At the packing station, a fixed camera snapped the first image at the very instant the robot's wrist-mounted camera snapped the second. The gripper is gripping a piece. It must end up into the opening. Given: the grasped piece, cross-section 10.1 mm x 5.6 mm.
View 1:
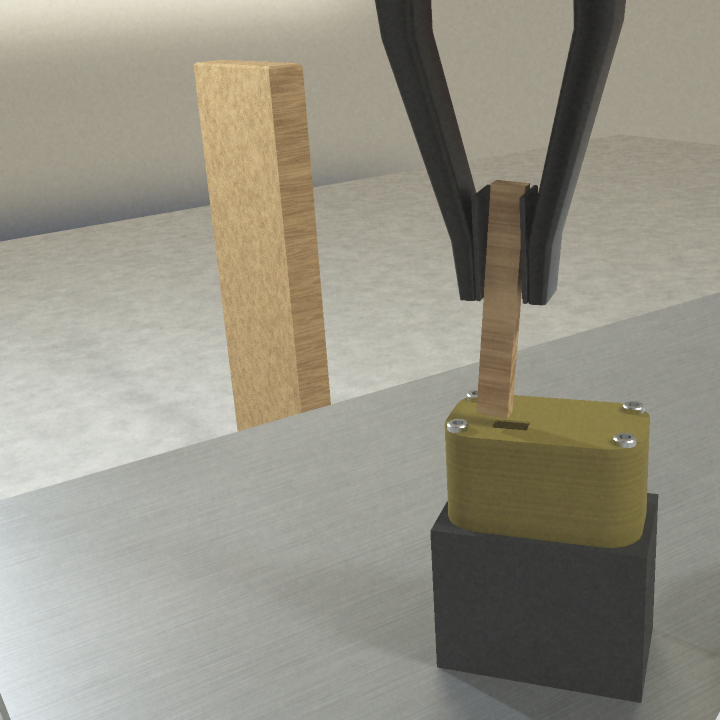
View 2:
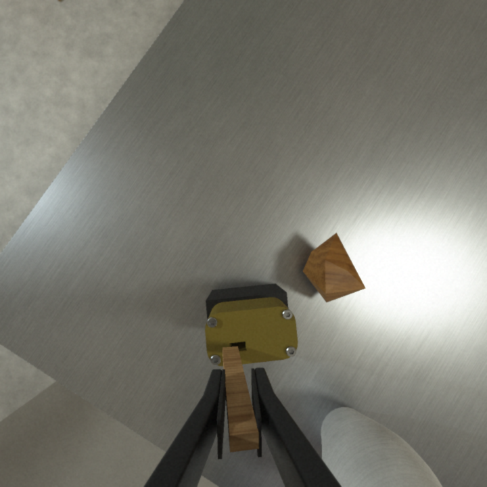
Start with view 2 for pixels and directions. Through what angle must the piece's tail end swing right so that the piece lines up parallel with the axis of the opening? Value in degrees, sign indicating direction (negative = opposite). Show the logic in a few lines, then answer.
Leading end at (230, 351)
50 mm back along its center line: (237, 399)
If it were straight, that would be at (227, 400)
The difference has a component of 10.0 px right
At about 2.27 px/mm, that's 10.0 / 2.27 = 4.4 mm
Its tail end leans asin(4.4 / 50) = 5° that way, so its leading end points left
Answer: -5
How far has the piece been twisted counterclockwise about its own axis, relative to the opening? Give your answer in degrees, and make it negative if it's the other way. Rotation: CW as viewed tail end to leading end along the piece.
-4
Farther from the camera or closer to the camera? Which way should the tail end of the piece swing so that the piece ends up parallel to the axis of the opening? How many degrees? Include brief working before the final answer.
Leading end at (230, 351)
50 mm back along its center line: (237, 399)
If it were straight, that would be at (227, 400)
The difference has a component of 0.2 px farther from the camera
At about 2.32 px/mm, that's 0.2 / 2.32 = 0.1 mm
Its tail end leans asin(0.1 / 50) = 0° that way
Answer: 0°
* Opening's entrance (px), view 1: (511, 424)
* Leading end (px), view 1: (494, 412)
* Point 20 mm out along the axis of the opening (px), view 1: (510, 365)
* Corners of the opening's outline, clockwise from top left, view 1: (497, 419), (529, 422), (526, 429), (493, 427)
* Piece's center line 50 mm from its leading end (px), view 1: (505, 259)
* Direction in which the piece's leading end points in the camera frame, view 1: [-0.01, 0.92, 0.39]
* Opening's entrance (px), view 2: (238, 347)
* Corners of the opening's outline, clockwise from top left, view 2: (230, 343), (245, 341), (246, 350), (231, 352)
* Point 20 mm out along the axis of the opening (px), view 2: (238, 361)
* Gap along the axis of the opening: 3.9 mm
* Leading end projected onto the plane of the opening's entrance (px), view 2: (230, 348)
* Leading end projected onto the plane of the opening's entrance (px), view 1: (494, 424)
